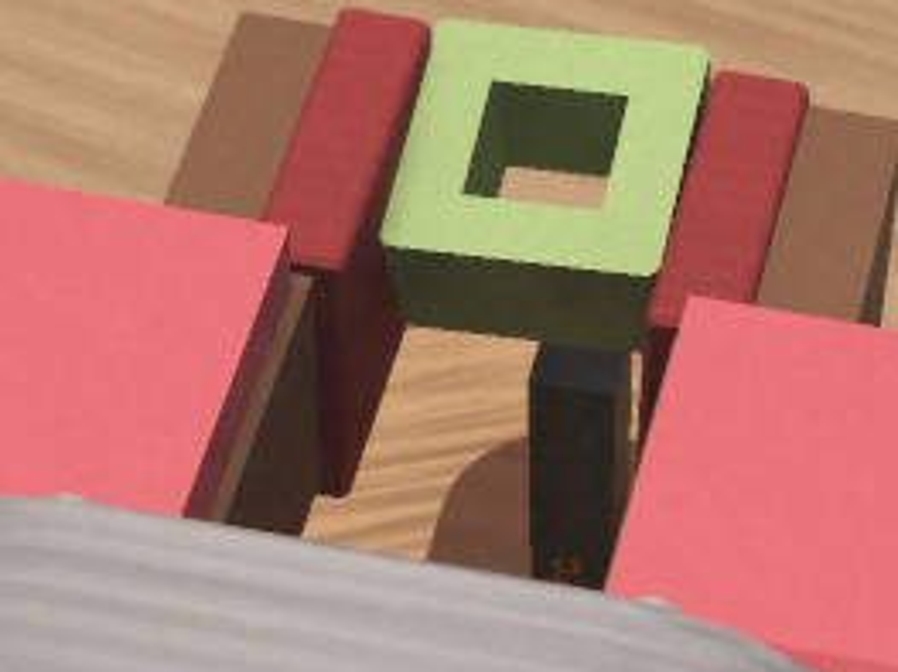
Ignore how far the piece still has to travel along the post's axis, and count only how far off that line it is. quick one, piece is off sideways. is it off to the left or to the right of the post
to the left

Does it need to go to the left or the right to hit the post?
right

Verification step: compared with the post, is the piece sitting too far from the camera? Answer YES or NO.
NO

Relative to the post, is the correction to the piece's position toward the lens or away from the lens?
Away from the lens

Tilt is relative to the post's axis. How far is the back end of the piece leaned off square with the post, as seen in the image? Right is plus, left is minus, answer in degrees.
-5°

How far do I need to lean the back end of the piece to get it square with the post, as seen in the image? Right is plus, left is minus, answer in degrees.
5°

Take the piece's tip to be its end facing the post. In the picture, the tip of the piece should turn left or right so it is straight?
left

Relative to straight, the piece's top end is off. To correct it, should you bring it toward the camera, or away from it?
away
